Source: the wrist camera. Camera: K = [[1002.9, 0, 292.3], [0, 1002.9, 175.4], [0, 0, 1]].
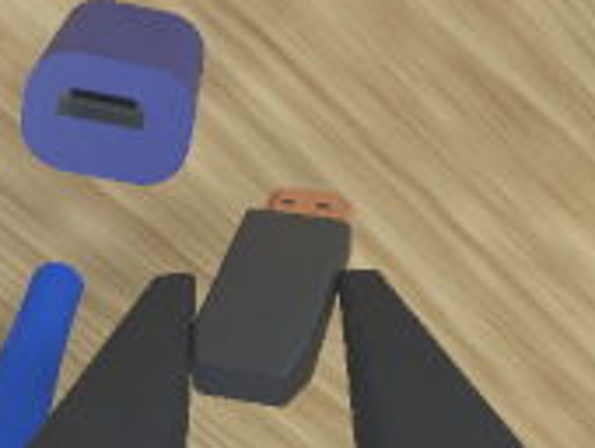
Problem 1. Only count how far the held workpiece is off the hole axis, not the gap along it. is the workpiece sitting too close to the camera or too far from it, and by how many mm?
too far from the camera, 10.7 mm
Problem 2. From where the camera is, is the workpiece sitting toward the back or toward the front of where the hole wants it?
back
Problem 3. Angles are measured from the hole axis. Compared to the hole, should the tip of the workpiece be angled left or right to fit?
Left.
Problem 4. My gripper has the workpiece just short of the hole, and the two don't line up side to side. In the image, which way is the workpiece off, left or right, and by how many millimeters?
Right, 37.0 mm
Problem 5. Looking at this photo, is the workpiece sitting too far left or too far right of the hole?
It's sitting too far right.
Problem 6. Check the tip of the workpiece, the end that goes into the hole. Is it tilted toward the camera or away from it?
Toward the camera
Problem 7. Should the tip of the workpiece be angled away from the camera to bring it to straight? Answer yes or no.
yes
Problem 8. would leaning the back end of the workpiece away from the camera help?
no
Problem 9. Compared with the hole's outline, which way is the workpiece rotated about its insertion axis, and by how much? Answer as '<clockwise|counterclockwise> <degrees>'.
counterclockwise 13.3
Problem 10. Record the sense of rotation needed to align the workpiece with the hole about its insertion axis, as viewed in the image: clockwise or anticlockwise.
clockwise
